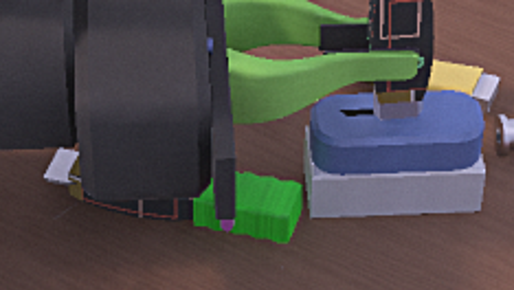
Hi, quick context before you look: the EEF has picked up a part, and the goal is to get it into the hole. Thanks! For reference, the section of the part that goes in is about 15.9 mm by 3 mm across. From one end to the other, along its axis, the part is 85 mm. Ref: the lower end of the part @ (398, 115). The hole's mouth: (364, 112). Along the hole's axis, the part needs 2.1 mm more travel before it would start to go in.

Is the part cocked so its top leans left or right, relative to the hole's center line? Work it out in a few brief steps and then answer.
Bottom at (398, 115)
30 mm back along its center line: (400, 36)
If it were straight, that would be at (406, 35)
The difference has a component of 5.1 px left
At about 3.26 px/mm, that's 5.1 / 3.26 = 1.6 mm
Its top leans asin(1.6 / 30) = 3° that way, so its bottom points right
Answer: Left

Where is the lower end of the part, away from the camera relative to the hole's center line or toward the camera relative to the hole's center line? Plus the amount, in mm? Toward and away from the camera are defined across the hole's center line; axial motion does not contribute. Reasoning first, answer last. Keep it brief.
Bottom at (398, 115), hole at (364, 112)
Gap along the axis ≈ 2.1 mm
Pushed straight in, it lands at (398, 120)
Its miss has a component of 6.6 px toward the camera
Scale that way ≈ 1.96 px/mm
Offset = 6.6 / 1.96 = 3.4 mm
Answer: Toward, 3.4 mm
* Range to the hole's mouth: 60.7 cm
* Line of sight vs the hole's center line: 53°
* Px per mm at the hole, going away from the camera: 2.0
